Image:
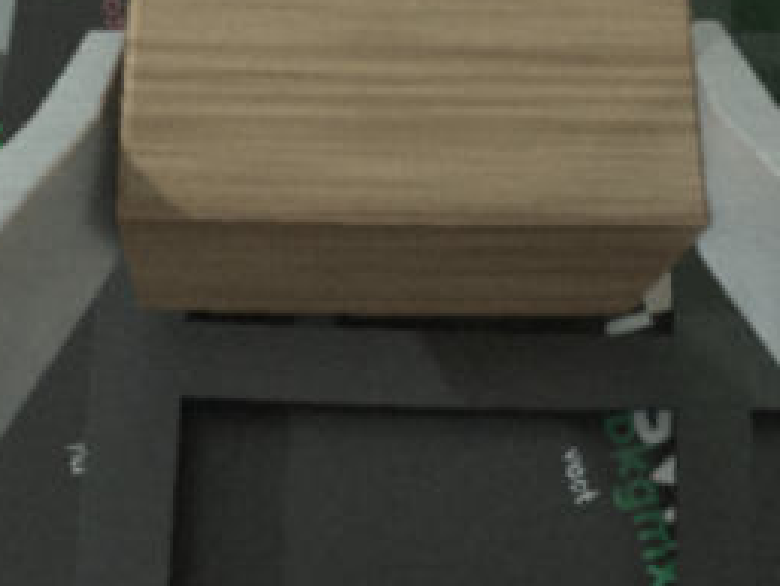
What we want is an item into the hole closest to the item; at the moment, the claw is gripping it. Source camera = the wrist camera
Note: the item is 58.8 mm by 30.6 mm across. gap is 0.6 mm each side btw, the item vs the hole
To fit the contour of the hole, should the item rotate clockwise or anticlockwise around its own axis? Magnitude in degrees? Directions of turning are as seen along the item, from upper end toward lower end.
clockwise, 2.8°

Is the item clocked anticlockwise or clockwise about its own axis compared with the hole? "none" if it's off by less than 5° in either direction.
none

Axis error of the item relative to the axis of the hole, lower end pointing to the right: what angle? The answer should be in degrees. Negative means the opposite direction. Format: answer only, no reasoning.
-6.1

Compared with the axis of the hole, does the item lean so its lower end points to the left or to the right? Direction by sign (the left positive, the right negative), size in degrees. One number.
6.1

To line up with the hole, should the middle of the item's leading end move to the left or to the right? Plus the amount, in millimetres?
right, 6 mm
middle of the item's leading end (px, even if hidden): [384, 195]
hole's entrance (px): [433, 208]
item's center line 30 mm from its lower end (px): [409, 105]
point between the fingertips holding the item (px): [405, 101]
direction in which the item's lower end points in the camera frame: [-0.11, 0.46, 0.88]
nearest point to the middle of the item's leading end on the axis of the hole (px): [433, 197]
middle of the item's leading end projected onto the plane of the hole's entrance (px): [385, 206]
